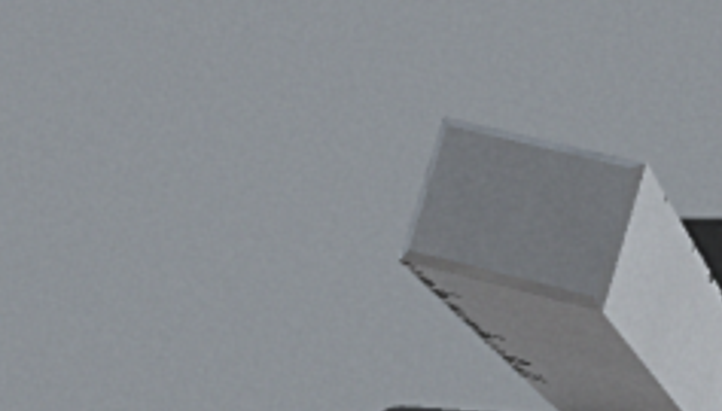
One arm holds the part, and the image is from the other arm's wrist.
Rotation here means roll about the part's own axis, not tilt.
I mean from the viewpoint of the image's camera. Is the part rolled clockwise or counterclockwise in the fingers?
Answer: clockwise
